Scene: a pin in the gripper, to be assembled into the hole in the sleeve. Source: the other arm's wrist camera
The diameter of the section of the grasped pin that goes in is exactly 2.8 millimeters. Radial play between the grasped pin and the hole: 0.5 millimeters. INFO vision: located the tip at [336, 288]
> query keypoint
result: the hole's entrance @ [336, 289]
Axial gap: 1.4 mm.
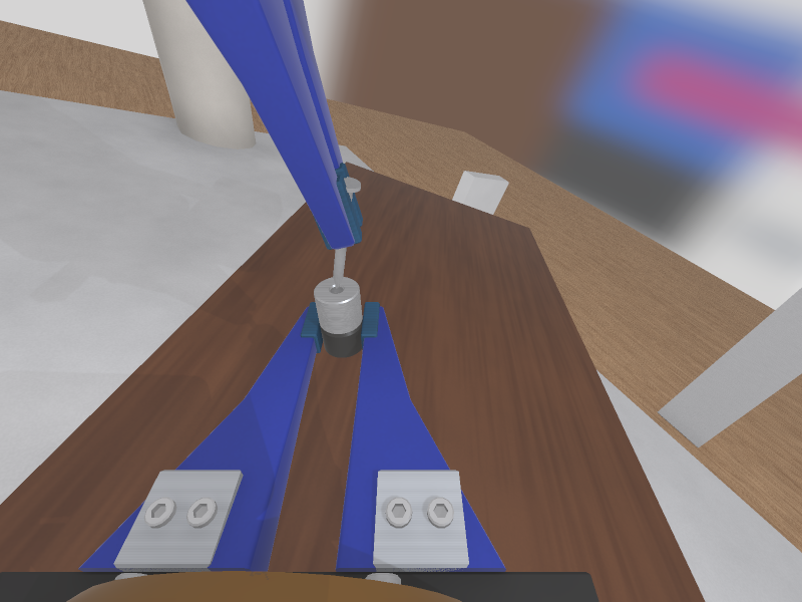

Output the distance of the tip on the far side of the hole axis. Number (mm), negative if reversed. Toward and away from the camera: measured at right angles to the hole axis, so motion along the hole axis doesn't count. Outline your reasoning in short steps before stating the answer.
Tip at [336, 288], hole at [336, 289]
Gap along the axis ≈ 1.4 mm
Pushed straight in, it lands at [337, 292]
Its miss has a component of 3.3 px towards the camera
Scale that way ≈ 2.05 px/mm
Offset = 3.3 / 2.05 = 1.6 mm
Answer: -1.6
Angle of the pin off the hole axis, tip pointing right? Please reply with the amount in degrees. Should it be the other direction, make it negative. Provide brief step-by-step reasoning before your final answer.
Tip at [336, 288]
30 mm back along its center line: [346, 191]
If it were straight, that would be at [322, 187]
The difference has a component of 23.7 px right
At about 4.29 px/mm, that's 23.7 / 4.29 = 5.5 mm
Its tail end leans asin(5.5 / 30) = 11° that way, so its tip points left
Answer: -11
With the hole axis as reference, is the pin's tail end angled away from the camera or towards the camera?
towards
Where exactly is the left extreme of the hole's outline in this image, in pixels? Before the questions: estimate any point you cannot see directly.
[330, 289]
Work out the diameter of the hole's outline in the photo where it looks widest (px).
13 px
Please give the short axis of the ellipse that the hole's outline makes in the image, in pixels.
8 px
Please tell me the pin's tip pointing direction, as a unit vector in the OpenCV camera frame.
[-0.20, 0.74, 0.64]
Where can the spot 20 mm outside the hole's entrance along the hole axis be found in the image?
[327, 227]
